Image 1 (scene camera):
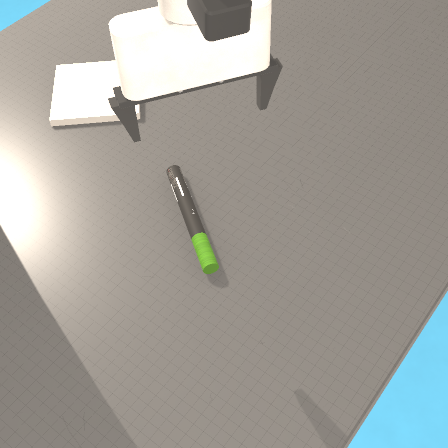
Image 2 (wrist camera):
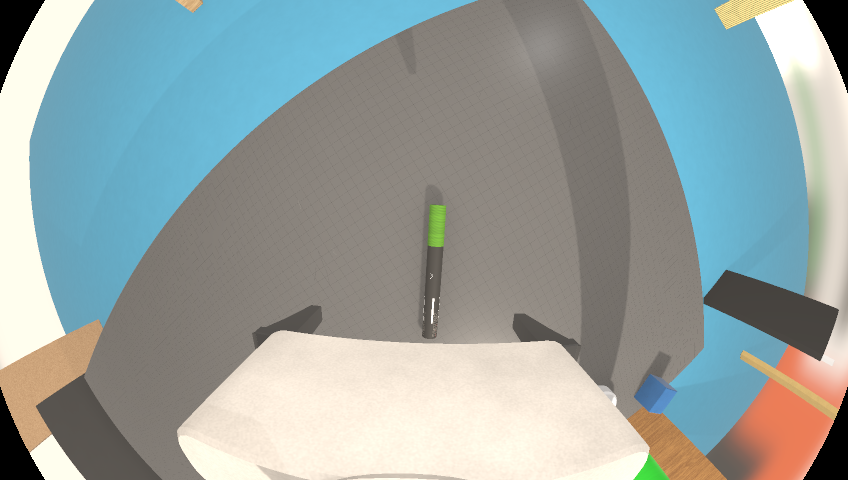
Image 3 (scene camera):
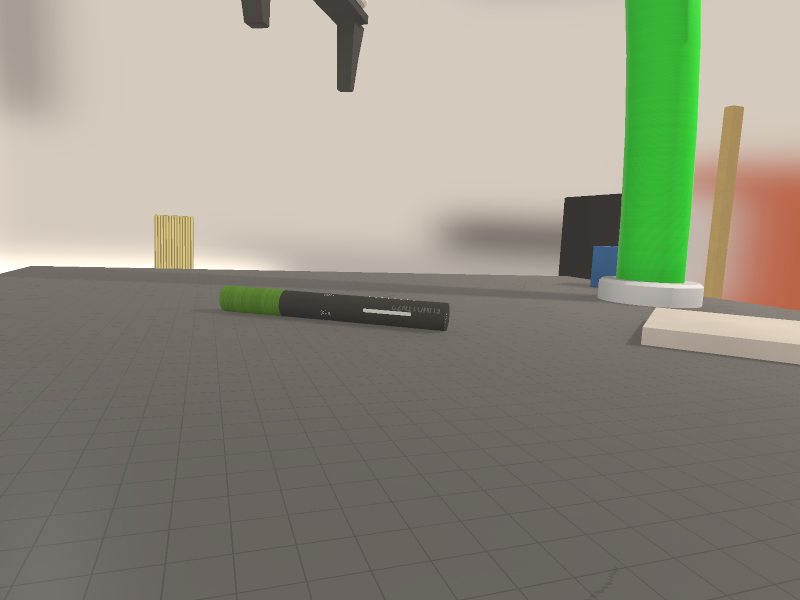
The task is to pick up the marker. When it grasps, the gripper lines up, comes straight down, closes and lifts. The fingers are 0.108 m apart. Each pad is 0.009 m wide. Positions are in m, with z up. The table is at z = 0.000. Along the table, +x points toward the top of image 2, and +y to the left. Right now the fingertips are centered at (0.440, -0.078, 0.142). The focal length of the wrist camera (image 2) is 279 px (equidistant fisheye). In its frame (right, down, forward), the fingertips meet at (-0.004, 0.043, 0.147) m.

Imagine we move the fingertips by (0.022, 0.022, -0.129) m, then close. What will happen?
A finger catches its edge, and pushes it aside.
